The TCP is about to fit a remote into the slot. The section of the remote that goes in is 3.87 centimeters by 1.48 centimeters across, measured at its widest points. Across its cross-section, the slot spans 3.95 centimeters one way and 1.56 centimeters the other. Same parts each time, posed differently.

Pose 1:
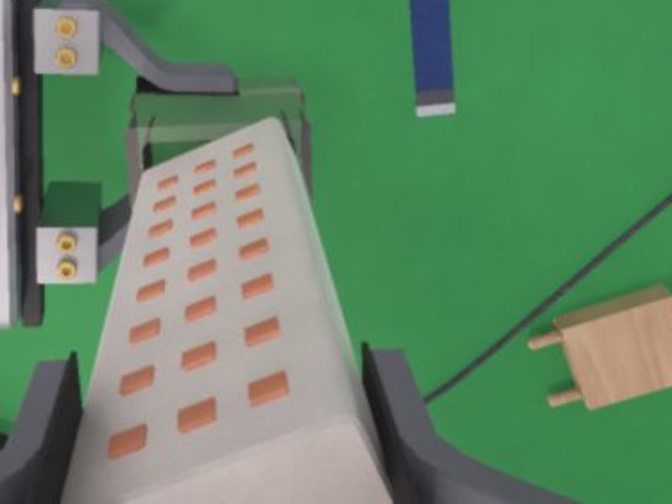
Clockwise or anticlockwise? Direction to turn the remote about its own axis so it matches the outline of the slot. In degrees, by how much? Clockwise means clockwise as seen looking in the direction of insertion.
Clockwise, 22 degrees
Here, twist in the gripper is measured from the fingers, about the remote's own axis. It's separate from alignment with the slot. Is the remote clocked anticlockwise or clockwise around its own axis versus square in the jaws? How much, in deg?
Anticlockwise, 22 degrees
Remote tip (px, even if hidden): (218, 168)
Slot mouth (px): (219, 167)

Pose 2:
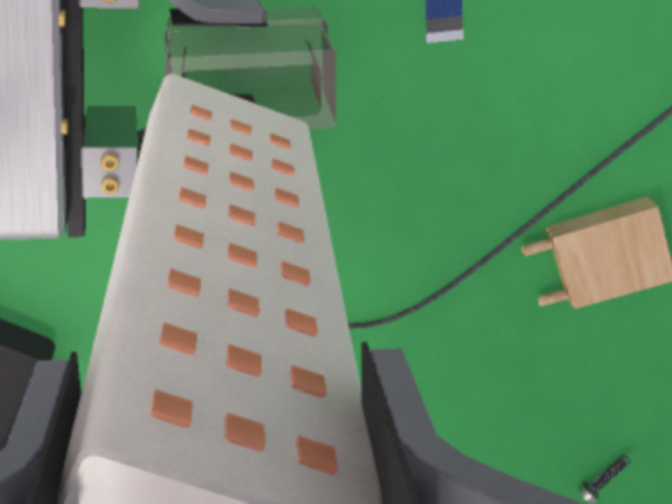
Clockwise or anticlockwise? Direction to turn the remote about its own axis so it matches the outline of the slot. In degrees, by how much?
Anticlockwise, 24 degrees
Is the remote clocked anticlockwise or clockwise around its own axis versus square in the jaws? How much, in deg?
Clockwise, 24 degrees
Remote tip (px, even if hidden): (228, 122)
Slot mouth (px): (251, 93)

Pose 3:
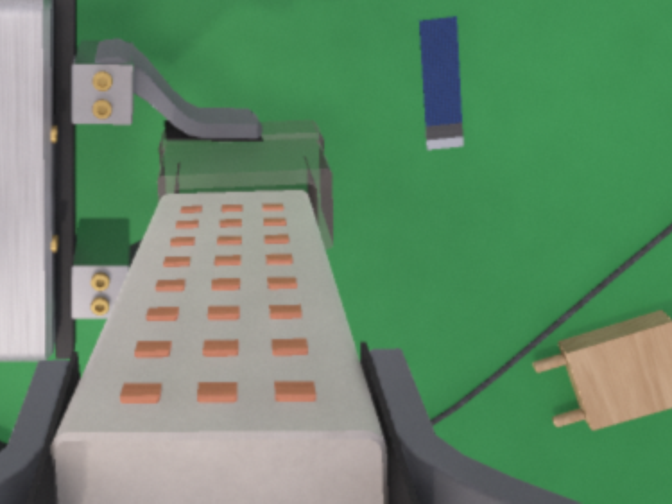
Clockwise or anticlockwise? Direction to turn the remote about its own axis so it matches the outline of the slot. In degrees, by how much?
0 degrees
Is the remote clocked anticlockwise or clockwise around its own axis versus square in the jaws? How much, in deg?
0 degrees
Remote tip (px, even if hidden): (234, 219)
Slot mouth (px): (245, 212)

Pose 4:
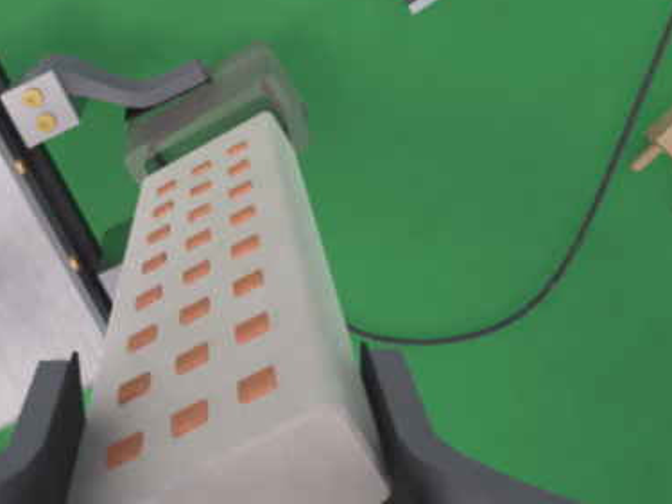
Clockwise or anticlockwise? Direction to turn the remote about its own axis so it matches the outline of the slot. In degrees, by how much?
0 degrees
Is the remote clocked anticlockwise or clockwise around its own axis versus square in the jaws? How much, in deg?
Anticlockwise, 28 degrees
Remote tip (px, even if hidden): (217, 168)
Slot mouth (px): (217, 151)

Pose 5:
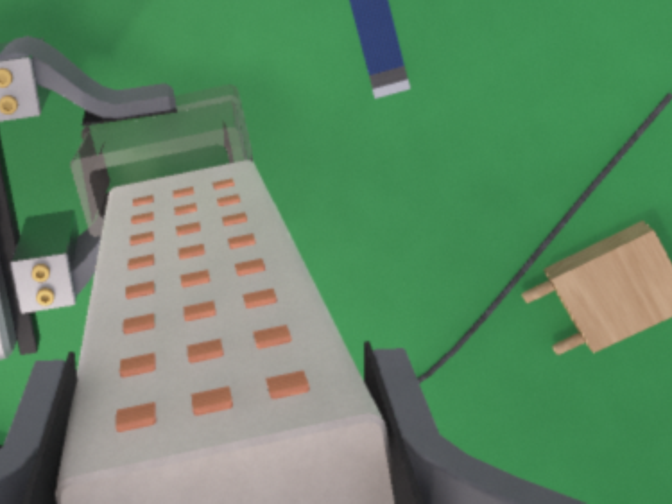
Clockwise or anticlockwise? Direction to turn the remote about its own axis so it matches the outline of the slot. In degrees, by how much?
Anticlockwise, 2 degrees
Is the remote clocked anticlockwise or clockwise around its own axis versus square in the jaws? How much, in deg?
Anticlockwise, 8 degrees
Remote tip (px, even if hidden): (186, 200)
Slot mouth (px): (162, 182)
